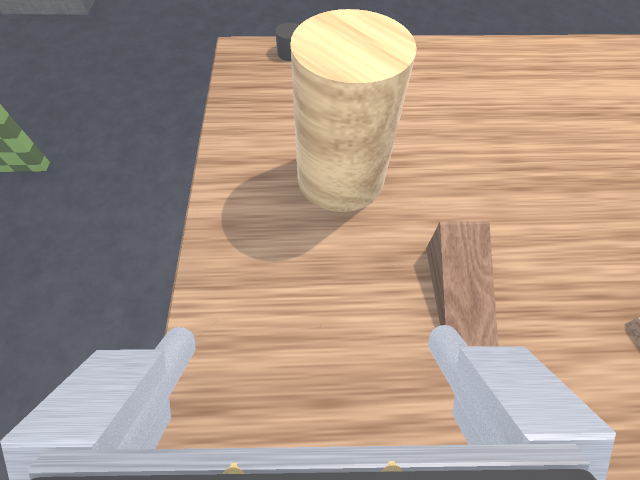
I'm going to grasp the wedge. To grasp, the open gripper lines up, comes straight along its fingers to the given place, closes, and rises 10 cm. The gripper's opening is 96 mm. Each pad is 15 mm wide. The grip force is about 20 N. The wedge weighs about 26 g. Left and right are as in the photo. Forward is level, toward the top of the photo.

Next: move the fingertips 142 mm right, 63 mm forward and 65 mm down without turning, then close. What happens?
A finger hits the wedge on the way in.
